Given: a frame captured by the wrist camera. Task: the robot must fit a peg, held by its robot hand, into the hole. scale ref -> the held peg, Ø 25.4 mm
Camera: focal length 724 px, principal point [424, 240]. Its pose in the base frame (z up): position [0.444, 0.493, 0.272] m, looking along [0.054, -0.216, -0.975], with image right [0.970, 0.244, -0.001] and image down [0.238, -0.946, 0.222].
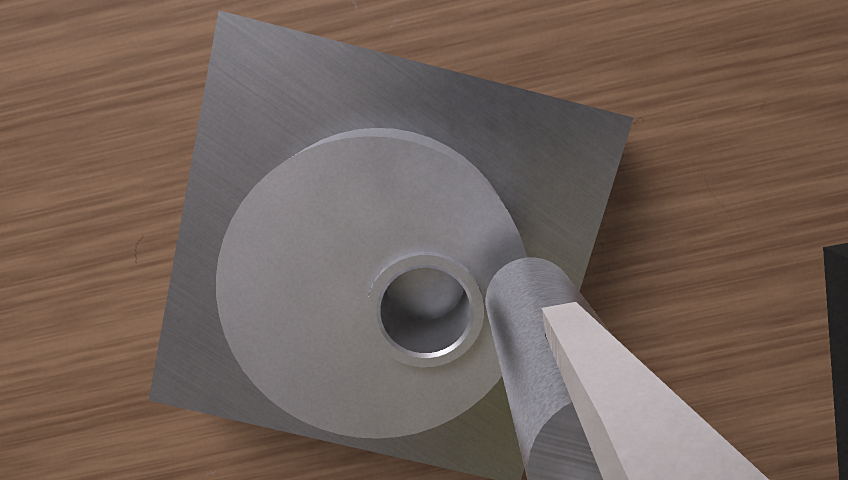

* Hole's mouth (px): [425, 312]
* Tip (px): [530, 300]
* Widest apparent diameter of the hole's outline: 90 px
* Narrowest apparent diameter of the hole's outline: 85 px
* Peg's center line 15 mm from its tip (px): [537, 315]
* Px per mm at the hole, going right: 3.3
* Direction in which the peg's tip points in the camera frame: [0.02, -0.18, 0.98]
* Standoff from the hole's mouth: 0.013 m
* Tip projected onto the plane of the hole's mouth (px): [523, 287]

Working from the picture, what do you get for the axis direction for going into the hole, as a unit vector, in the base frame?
[0.00, 0.00, -1.00]

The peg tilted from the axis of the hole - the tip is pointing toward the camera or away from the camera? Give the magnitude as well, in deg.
3° away

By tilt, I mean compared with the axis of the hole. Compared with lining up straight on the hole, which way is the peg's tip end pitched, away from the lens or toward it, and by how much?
Away from the lens, 3°

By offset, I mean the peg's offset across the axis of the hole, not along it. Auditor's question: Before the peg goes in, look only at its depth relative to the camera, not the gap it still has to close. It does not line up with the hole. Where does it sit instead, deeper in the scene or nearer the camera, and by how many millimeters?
Nearer the camera, 1 mm

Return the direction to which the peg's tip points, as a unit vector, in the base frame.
[0.03, -0.04, -1.00]

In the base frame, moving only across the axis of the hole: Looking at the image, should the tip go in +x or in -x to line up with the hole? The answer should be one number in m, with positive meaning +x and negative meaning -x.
-0.027
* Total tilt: 3°
